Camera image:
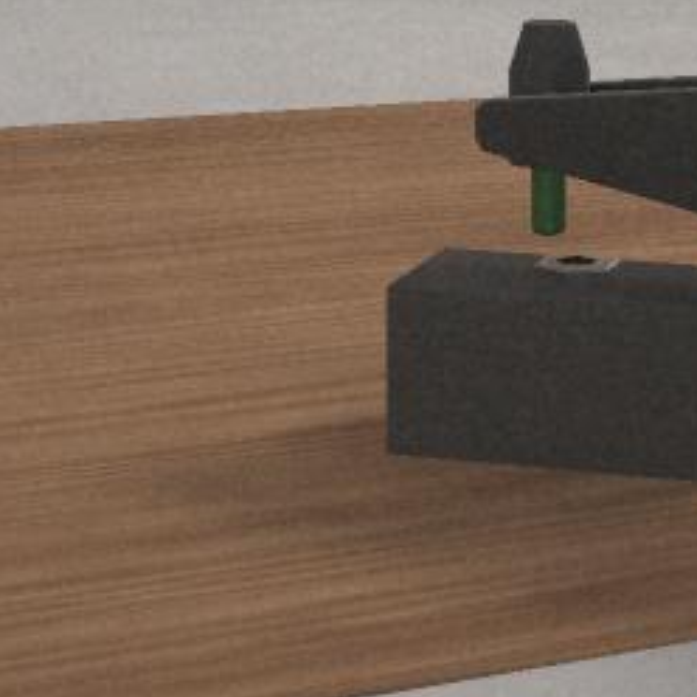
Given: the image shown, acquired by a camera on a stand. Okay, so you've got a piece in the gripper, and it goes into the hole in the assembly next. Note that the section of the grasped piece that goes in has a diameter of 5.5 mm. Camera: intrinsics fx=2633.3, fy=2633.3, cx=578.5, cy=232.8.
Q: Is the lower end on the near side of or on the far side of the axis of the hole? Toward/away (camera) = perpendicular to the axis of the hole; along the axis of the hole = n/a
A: far side
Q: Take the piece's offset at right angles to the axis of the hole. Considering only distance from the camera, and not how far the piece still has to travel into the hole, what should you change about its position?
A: Move it closer to the camera
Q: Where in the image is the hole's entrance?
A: (576, 260)
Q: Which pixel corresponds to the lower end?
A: (548, 233)
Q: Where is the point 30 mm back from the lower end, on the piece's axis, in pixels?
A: (549, 37)
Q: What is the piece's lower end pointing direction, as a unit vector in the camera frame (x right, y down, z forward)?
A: [-0.01, 0.98, 0.20]
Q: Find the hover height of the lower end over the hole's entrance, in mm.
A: 3.3 mm
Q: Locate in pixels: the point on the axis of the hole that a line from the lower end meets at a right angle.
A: (576, 239)
